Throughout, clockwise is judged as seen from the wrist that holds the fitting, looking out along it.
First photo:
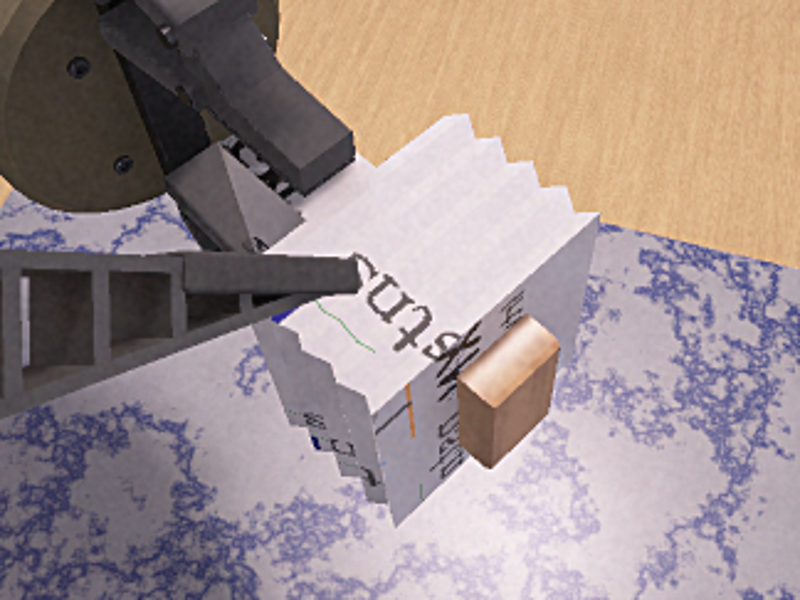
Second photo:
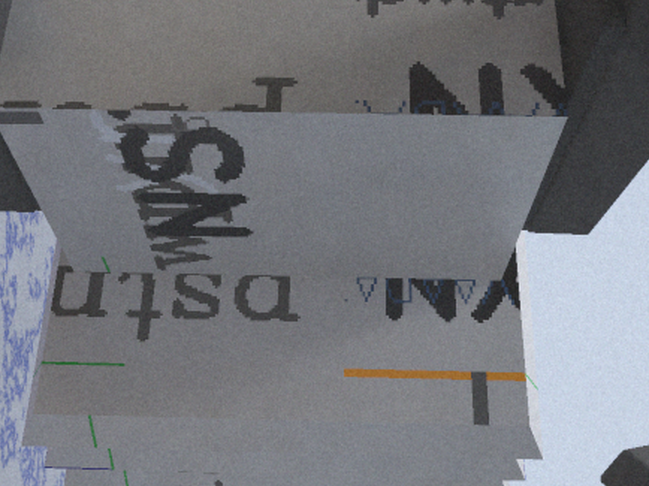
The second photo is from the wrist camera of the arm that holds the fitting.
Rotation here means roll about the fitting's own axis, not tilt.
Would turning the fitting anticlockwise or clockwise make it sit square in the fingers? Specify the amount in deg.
0°
